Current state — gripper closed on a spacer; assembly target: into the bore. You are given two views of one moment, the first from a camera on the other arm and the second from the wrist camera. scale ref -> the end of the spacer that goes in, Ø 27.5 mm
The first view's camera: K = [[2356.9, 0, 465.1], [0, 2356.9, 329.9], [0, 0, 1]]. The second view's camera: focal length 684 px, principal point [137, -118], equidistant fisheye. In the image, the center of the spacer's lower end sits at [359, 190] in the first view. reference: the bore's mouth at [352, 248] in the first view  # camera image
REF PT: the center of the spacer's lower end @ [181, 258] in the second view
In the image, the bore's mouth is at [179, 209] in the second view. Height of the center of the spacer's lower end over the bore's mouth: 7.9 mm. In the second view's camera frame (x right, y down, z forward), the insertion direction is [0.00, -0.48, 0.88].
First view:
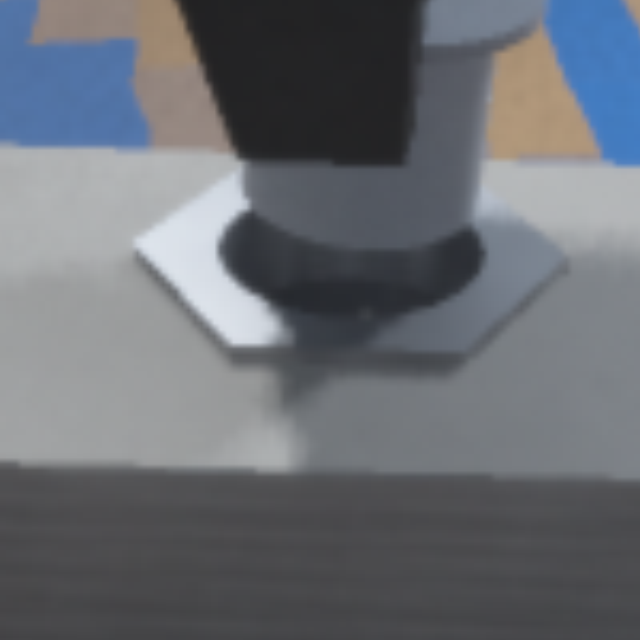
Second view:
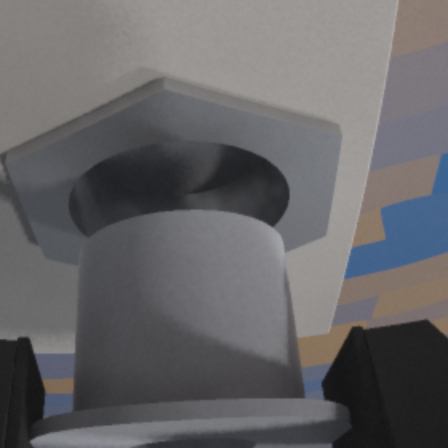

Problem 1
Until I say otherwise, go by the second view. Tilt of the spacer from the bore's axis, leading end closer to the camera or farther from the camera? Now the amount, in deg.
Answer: Closer, 4 degrees
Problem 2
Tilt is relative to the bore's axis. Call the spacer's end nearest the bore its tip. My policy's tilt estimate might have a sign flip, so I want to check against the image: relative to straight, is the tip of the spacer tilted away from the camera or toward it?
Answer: The tip is tilted toward the camera.
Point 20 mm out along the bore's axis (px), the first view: [355, 94]
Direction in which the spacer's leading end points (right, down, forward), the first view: [-0.11, 0.85, 0.52]
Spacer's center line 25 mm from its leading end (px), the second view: [190, 433]
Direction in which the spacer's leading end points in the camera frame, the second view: [-0.01, -0.54, 0.84]
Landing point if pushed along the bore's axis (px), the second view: [179, 211]
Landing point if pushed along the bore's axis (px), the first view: [358, 249]
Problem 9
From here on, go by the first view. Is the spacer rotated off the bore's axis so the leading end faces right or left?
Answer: Left
